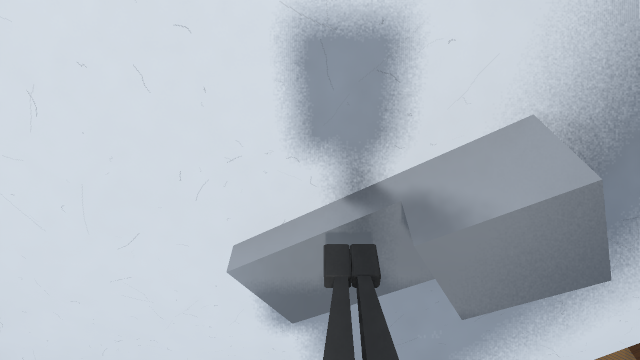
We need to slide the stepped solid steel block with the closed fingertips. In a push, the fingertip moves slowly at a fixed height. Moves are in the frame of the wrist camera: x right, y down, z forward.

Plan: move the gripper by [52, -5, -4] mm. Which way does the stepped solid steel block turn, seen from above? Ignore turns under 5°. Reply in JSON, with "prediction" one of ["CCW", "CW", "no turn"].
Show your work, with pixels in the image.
The push goes from [349, 249] to [488, 239].
In the image, it goes mostly right.
The center of mass is at [423, 240]. Projected to the push's height, it's at [430, 264].
The push's line passes above the center of mass.
Pushing right, above the center of mass, turns it clockwise.
Answer: {"prediction": "CW"}

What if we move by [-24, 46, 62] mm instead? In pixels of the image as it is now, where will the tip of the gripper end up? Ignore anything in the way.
[298, 307]

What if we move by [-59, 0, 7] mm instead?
[203, 246]
